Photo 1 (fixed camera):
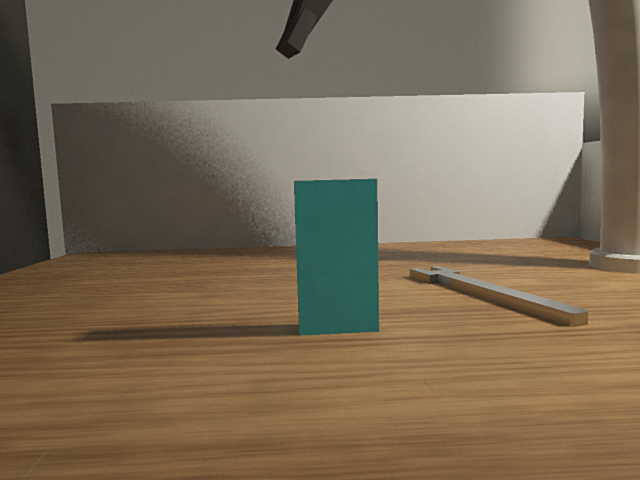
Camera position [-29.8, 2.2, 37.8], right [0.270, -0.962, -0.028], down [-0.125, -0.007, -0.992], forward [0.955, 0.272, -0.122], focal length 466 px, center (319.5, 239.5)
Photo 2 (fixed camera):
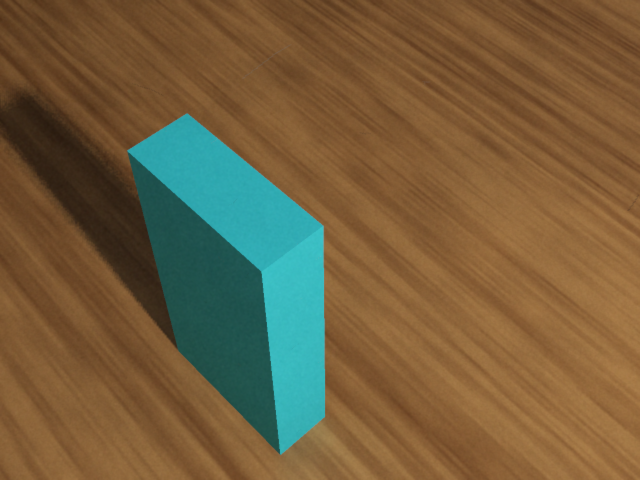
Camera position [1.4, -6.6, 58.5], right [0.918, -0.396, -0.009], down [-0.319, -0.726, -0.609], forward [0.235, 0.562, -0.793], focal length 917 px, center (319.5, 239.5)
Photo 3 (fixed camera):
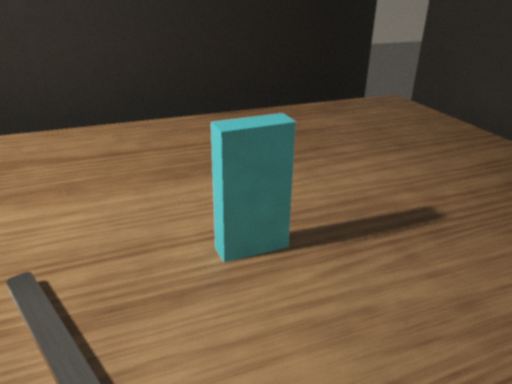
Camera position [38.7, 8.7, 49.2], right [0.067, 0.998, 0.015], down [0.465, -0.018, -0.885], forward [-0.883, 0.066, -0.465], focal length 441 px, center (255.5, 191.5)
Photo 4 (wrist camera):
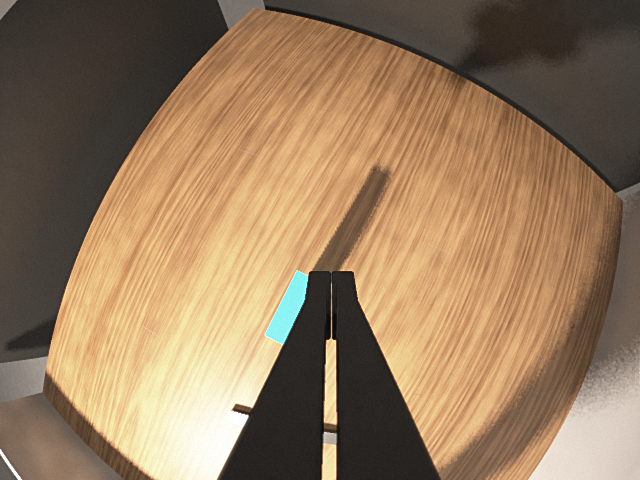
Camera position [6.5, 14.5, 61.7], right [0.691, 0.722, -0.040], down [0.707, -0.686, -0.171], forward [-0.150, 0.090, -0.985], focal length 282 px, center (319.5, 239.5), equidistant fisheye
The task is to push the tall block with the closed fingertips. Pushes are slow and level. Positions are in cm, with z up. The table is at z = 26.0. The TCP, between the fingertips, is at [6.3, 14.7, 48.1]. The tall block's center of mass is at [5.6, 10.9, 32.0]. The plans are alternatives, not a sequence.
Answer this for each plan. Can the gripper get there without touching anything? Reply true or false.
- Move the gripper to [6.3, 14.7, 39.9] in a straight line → true
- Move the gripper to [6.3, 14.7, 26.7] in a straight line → false
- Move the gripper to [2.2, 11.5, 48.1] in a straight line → true
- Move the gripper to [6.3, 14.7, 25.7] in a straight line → false
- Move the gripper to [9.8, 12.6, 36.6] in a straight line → true
